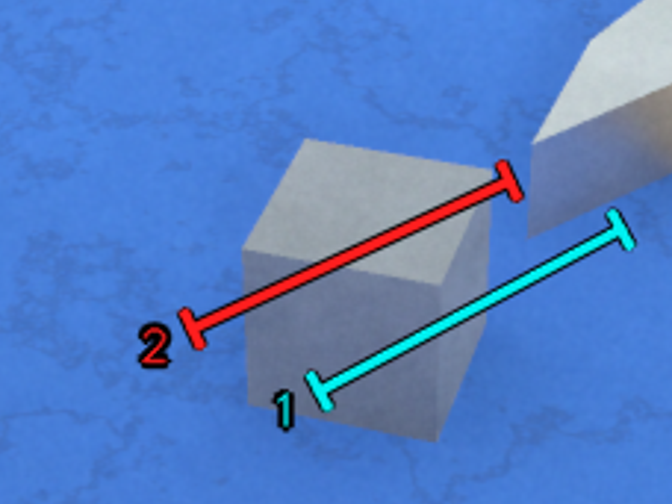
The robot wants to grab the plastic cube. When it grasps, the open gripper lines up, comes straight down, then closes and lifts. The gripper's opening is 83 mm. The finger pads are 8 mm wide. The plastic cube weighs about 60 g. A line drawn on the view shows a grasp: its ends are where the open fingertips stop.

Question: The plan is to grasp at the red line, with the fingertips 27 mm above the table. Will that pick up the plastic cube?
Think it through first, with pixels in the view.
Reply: Open fingertips: (192, 328) and (509, 181)
Way in: clear.
The fingers overlap it by 14 mm from their tips.
Width at the pads: 51 mm
Once gripped, the pads press on it about 15° from head-on.
Weight: about 60 g
Center of mass: (369, 288), 5 mm horizontally from the middle of where it's gripped
The pads can hold that.
Answer: Yes.
